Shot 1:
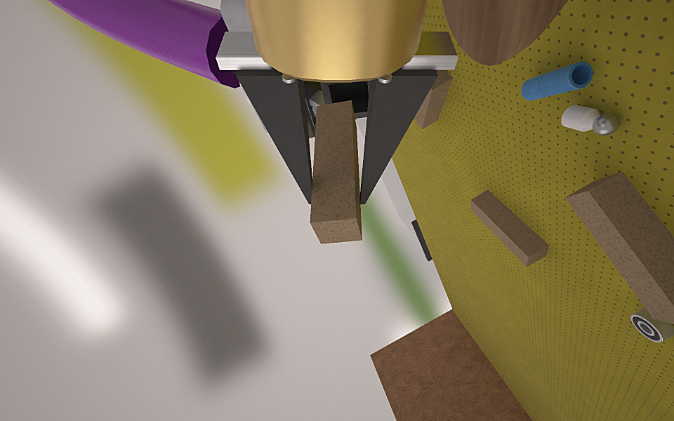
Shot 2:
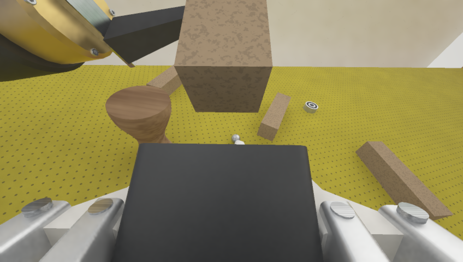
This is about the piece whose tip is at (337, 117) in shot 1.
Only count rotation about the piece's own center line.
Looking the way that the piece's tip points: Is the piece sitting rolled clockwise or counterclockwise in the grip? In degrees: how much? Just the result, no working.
Counterclockwise, 11.3°
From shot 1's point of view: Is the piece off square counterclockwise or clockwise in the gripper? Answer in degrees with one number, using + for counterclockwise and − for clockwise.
11.3
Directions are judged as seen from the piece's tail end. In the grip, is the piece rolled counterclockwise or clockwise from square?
Counterclockwise
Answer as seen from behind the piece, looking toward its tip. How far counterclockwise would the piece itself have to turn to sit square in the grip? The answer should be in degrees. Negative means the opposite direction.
-11.3
